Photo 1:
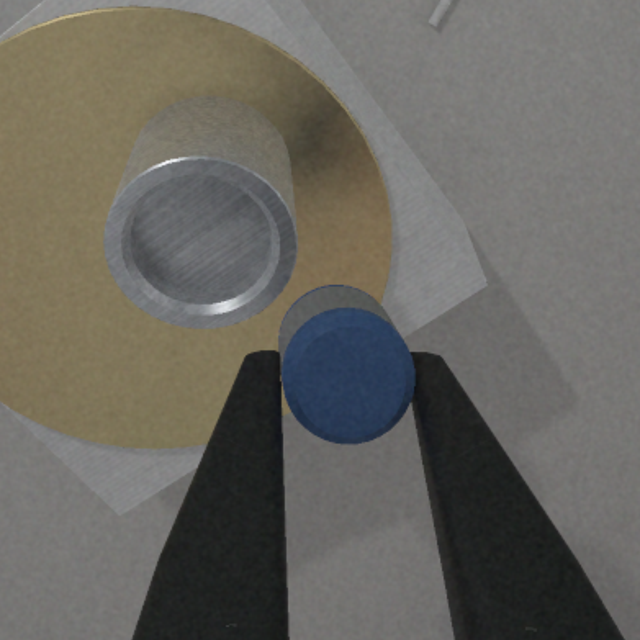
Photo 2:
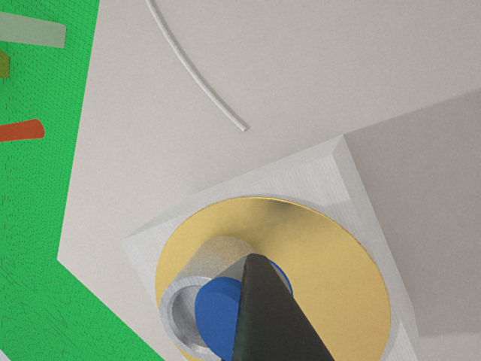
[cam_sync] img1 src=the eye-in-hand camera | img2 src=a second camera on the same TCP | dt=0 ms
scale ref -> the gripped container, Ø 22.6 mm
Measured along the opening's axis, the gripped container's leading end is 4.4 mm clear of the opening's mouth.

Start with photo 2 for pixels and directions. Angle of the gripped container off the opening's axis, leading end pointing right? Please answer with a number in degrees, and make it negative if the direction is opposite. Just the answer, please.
18
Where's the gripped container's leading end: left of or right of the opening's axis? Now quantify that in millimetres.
Right, 14.8 mm
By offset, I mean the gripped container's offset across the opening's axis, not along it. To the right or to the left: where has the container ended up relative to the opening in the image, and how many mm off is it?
To the right, 14.8 mm
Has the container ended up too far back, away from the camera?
No
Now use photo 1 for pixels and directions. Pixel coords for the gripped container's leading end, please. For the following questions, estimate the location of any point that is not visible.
(335, 339)
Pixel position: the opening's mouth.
(200, 246)
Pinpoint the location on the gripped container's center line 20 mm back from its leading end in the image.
(348, 376)
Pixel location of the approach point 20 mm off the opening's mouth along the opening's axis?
(193, 305)
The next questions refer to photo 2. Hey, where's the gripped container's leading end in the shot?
(262, 286)
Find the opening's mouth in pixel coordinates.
(203, 321)
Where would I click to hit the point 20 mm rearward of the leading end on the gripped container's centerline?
(229, 320)
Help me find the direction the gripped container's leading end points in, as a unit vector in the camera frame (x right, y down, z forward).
[0.51, -0.12, 0.85]
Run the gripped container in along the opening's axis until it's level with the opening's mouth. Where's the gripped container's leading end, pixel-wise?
(264, 278)
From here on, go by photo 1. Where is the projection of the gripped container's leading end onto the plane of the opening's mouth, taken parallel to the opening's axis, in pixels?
(333, 326)
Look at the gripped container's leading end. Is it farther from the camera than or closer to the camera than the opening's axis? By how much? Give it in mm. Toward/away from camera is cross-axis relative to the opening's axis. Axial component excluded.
Farther, 18.6 mm
